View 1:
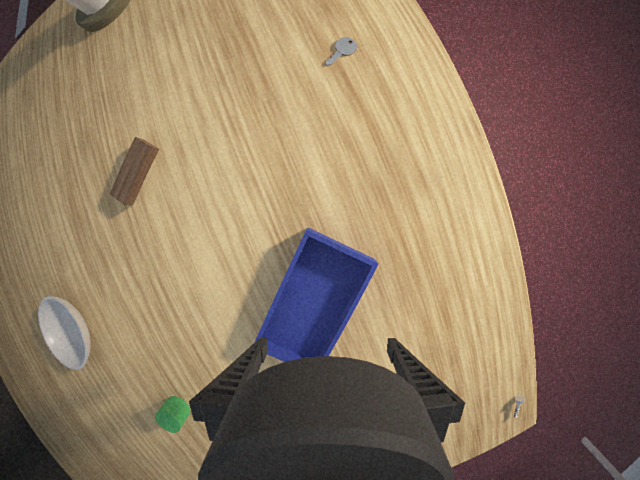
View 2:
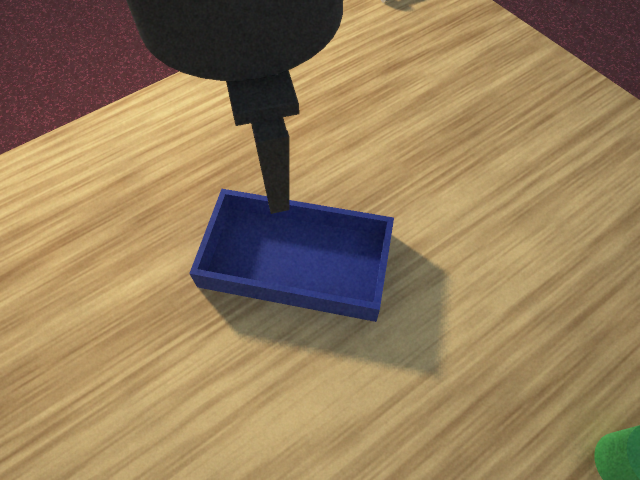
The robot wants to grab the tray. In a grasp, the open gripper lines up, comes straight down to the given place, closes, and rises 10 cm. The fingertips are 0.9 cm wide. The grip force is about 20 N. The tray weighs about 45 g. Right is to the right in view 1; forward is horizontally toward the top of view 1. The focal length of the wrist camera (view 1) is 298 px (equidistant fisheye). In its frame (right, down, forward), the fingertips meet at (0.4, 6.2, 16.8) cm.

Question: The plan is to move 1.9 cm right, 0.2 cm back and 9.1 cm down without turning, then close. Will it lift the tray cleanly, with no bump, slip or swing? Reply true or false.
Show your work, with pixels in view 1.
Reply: Open fingertips: (308, 299) and (388, 298)
Their height above the table: 1.2 cm
Way in: clear.
The fingers overlap it by 0.9 cm from their tips.
Width at the pads: 0.7 cm
Once gripped, the pads press on it head-on.
Weight: about 45 g
Center of mass: (312, 303), 3.8 cm horizontally from the middle of where it's gripped
The pads can hold that.
Answer: true

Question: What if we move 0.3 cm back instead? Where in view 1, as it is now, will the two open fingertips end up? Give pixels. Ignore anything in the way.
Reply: (268, 348) and (386, 349)

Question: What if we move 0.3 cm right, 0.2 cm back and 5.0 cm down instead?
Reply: (284, 317) and (378, 317)

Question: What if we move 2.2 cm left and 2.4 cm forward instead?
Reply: (228, 306) and (351, 309)

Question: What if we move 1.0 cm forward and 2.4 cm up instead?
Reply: (258, 349) and (397, 349)

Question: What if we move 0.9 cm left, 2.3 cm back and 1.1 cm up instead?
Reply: (252, 384) and (371, 387)

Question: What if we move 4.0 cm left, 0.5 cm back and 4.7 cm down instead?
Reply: (230, 318) and (322, 321)

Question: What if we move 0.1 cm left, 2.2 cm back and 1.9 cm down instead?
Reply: (273, 359) and (377, 359)

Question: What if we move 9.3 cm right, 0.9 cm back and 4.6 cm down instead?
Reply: (403, 326) and (485, 320)
